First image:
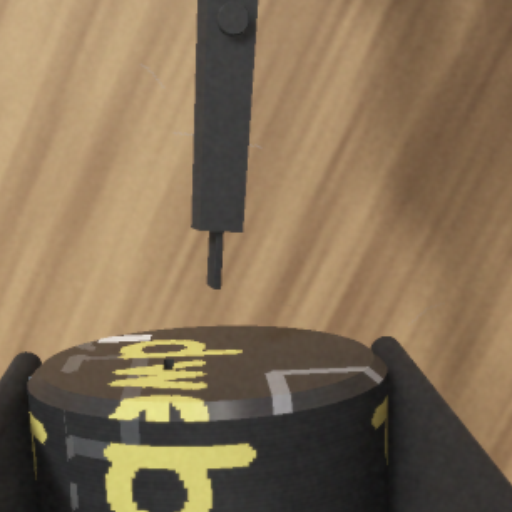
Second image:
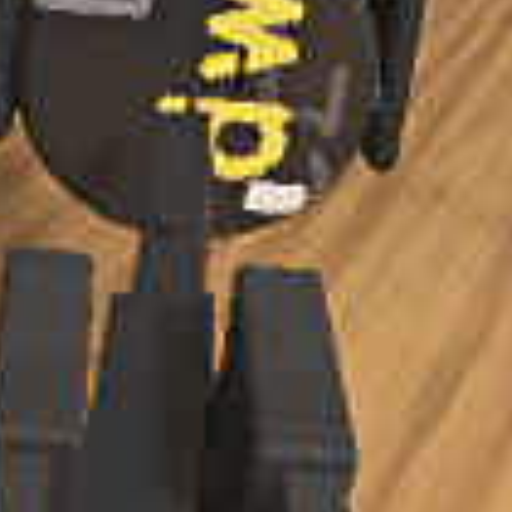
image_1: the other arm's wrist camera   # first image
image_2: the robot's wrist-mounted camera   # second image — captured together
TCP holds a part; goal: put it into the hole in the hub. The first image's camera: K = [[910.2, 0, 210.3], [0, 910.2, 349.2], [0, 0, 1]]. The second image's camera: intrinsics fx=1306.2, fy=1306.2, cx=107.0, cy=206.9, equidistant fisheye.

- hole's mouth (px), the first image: (168, 364)
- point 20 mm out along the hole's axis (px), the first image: (158, 182)
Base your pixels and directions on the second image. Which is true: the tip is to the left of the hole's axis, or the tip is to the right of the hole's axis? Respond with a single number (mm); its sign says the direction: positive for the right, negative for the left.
-6
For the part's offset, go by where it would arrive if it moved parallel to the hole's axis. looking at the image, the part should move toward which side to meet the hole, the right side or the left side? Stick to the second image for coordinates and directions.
the right side
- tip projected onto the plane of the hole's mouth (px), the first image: (216, 359)
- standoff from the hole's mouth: 8 mm
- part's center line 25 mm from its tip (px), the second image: (176, 244)
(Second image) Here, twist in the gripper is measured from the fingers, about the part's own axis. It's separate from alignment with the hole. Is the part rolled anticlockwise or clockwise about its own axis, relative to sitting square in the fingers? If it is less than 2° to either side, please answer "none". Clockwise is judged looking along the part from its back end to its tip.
anticlockwise
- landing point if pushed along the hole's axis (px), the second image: (190, 76)
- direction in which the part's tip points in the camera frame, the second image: [0.11, -0.53, 0.84]
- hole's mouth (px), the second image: (240, 69)
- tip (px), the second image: (192, 110)
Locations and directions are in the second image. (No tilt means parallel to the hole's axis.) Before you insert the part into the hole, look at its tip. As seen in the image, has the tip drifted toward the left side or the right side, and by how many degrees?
The right side, 5 degrees
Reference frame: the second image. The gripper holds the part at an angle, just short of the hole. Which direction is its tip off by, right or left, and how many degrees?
Right, 5 degrees
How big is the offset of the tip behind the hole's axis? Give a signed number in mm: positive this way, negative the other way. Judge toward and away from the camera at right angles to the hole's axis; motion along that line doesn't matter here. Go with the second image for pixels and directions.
0
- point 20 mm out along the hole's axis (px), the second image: (255, 155)
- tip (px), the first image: (213, 287)
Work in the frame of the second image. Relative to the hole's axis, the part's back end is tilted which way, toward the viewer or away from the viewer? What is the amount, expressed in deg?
1° away
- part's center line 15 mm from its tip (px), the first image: (220, 149)
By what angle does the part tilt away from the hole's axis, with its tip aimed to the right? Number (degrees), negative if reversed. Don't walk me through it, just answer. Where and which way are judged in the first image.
-5
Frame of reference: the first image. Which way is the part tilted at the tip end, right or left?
Left
